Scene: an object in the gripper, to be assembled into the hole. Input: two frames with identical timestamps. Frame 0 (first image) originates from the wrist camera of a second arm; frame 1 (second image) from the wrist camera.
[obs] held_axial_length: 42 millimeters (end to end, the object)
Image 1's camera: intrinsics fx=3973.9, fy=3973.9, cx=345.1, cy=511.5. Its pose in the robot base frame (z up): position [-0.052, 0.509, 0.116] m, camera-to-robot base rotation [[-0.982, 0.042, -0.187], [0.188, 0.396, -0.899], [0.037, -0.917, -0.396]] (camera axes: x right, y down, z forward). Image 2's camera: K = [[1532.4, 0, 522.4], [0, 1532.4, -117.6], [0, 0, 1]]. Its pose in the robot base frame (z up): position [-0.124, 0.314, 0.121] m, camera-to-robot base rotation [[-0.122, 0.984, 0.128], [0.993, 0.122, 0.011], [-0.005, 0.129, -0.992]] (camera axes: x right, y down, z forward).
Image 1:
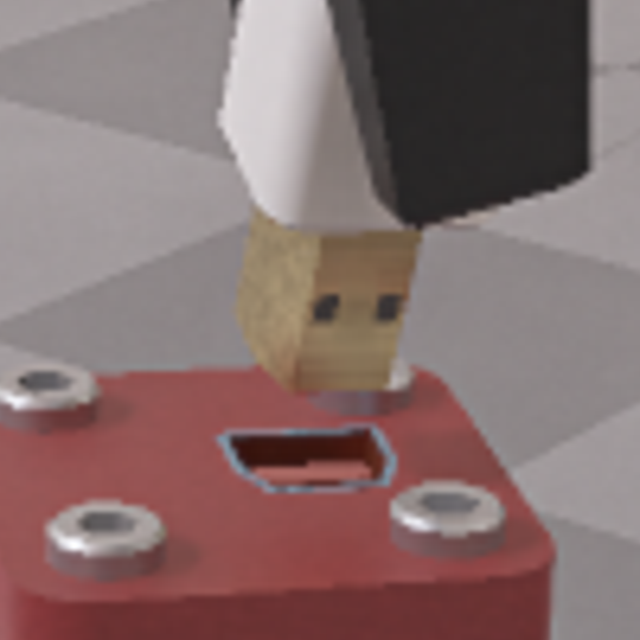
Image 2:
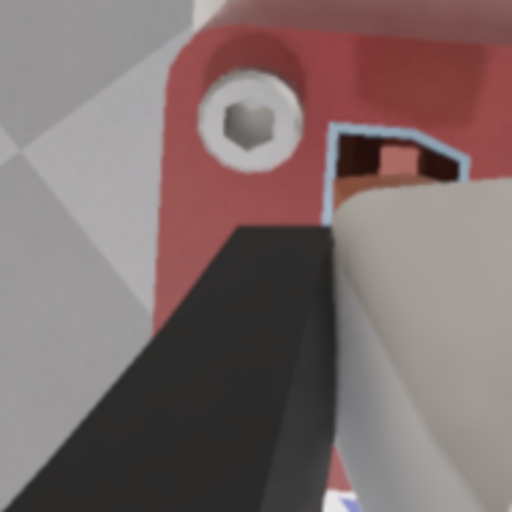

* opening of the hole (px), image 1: [313, 459]
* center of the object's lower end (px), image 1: [319, 353]
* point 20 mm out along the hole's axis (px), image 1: [325, 113]
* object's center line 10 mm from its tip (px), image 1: [351, 202]
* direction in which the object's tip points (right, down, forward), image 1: [-0.17, 0.78, 0.61]
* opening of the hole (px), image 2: [395, 202]
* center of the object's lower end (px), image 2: [396, 242]
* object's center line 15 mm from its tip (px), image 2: [458, 335]
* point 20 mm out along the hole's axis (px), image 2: [358, 342]
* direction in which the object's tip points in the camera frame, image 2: [-0.27, -0.07, 0.96]
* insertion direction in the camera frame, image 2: [0.00, -0.13, 0.99]
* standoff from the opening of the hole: 6.6 mm
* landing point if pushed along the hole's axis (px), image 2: [406, 203]
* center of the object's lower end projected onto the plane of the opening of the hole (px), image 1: [315, 464]

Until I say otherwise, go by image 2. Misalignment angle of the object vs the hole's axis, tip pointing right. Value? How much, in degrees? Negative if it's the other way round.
-15

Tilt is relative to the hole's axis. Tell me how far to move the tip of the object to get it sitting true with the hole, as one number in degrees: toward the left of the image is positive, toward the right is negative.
-15°

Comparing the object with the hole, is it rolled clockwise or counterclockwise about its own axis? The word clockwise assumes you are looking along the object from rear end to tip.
counterclockwise

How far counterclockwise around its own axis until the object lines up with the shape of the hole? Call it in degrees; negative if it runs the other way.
-5

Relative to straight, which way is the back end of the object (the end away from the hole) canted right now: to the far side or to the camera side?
Camera side

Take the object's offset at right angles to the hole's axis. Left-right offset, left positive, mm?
-0.7 mm

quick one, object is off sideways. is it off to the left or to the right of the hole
to the right
